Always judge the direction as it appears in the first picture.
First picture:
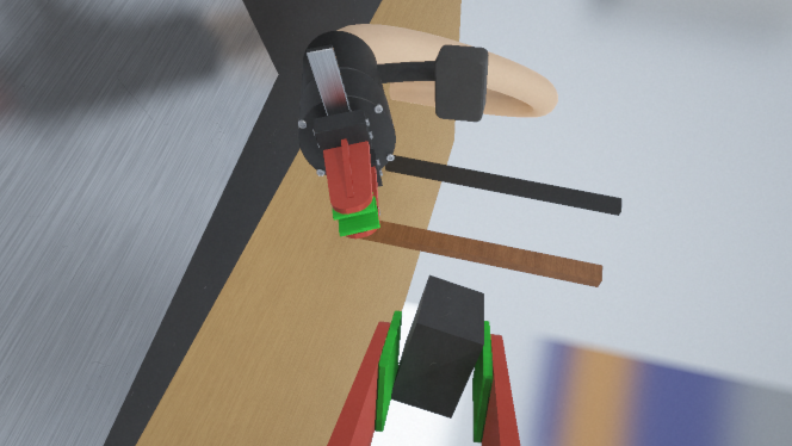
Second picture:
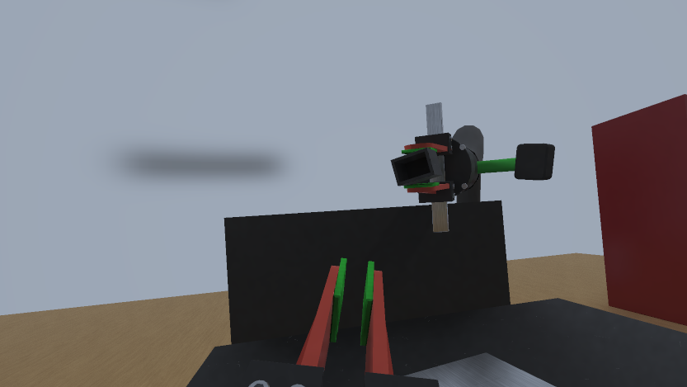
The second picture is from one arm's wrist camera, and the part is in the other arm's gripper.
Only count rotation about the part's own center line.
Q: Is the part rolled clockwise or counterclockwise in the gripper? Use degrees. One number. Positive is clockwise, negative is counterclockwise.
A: 13
